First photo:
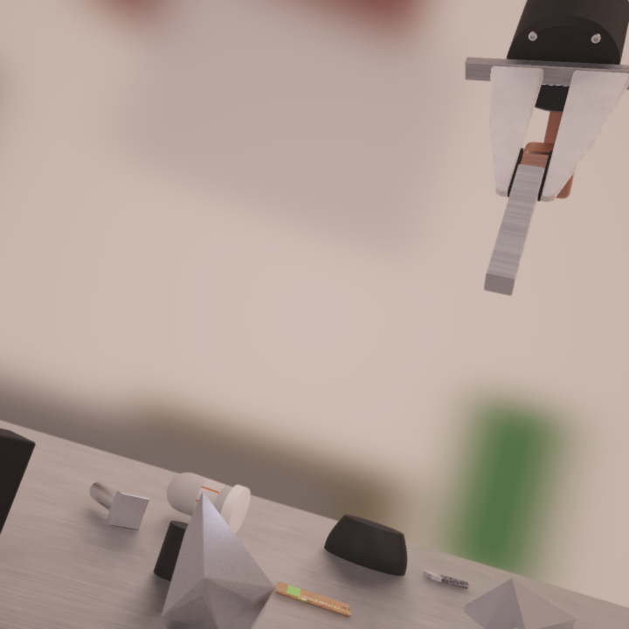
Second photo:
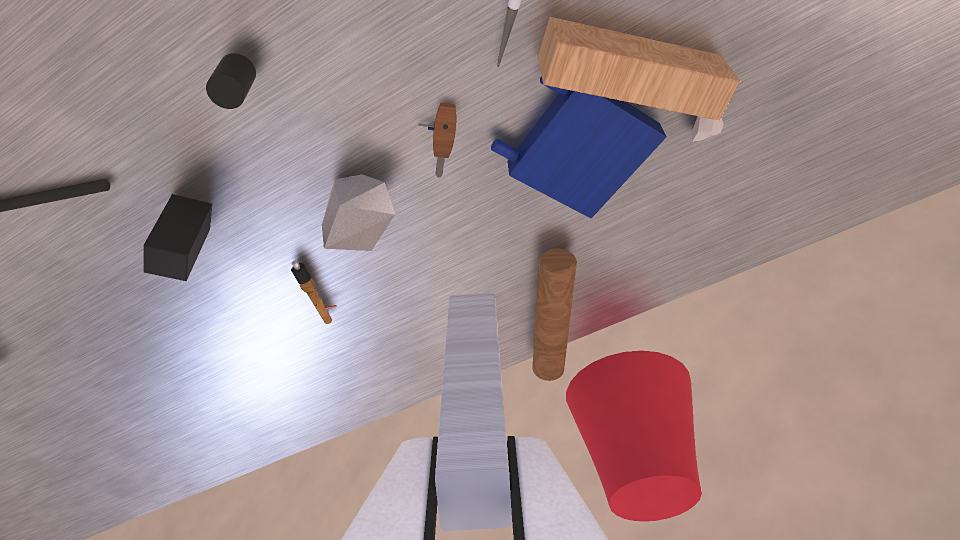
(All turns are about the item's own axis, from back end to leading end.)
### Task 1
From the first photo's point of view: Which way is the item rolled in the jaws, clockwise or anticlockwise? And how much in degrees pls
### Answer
3.5 degrees clockwise
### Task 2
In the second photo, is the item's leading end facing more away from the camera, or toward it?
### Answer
away
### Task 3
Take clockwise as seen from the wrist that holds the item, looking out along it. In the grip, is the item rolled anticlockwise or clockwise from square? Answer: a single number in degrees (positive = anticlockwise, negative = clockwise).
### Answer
3.5
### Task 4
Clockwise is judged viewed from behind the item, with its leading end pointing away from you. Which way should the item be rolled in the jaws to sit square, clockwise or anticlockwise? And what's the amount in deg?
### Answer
3.5 degrees clockwise
